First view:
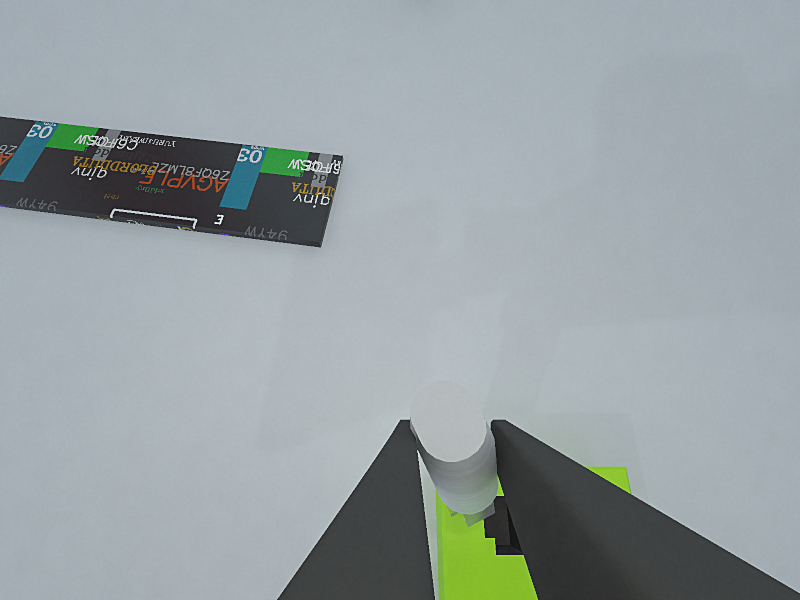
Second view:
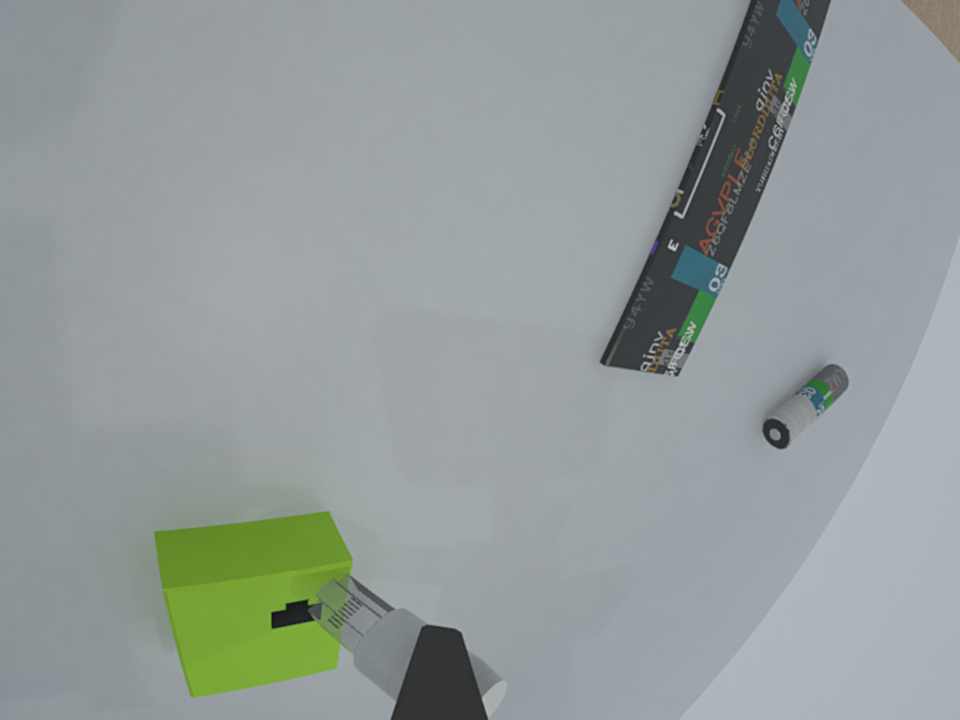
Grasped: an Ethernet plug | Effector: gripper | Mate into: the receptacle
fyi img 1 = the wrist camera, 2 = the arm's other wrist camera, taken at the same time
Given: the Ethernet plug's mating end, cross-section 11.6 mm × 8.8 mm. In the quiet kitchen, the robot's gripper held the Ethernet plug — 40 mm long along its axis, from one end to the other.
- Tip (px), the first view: x=468, y=494
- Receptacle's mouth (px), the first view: x=508, y=524
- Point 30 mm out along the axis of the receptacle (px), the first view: x=554, y=544
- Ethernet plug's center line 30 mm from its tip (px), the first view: x=453, y=443
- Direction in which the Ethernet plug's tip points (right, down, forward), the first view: [0.21, 0.64, 0.74]
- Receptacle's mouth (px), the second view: x=296, y=616
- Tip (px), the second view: x=332, y=599
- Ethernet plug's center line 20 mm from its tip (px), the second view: x=400, y=653
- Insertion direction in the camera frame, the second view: [-0.51, -0.47, 0.72]
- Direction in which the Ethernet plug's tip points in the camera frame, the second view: [-0.77, -0.25, 0.58]
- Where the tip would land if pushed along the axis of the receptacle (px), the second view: x=326, y=585
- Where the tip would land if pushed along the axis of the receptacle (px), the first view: x=465, y=493
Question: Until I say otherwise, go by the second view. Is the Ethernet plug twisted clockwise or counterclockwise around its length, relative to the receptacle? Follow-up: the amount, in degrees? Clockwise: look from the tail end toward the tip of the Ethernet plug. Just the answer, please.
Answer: Counterclockwise, 24°
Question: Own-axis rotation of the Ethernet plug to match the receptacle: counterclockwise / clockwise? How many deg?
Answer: Clockwise, 24°
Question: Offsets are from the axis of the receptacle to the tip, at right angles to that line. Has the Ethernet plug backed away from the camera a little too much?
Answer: No
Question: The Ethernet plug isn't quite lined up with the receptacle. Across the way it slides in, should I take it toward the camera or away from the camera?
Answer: away
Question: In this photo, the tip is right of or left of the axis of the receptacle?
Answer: Right
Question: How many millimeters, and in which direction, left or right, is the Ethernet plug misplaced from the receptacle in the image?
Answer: 9 mm, right
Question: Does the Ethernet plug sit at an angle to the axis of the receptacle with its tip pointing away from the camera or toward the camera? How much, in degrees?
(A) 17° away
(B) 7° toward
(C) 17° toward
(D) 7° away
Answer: D
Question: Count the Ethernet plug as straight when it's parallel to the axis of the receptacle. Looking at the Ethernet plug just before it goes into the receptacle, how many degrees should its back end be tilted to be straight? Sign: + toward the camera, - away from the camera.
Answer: -7°
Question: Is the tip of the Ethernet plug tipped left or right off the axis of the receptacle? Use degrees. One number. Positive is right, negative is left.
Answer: -20
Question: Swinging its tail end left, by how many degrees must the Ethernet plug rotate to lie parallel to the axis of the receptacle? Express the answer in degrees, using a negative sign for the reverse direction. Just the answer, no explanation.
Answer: 20
